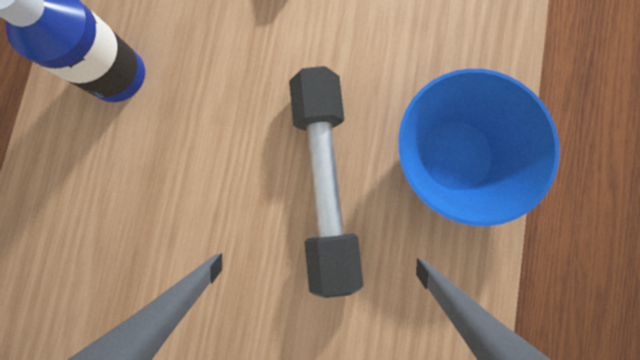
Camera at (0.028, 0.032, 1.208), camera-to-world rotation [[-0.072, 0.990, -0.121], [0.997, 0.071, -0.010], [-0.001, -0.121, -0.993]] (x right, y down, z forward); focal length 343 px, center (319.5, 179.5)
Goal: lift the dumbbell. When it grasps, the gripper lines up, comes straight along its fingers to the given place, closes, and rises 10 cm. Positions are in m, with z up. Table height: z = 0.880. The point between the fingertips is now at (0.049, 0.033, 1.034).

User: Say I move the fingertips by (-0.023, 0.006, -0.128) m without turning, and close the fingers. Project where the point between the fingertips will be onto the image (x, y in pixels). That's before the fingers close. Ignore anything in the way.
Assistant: (328, 219)

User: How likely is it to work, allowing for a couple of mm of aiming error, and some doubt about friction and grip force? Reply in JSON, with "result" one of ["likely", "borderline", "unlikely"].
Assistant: {"result": "unlikely"}

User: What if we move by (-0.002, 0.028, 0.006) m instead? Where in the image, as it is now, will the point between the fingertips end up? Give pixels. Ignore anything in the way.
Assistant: (377, 266)

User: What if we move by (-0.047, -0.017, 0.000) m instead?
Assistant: (292, 168)
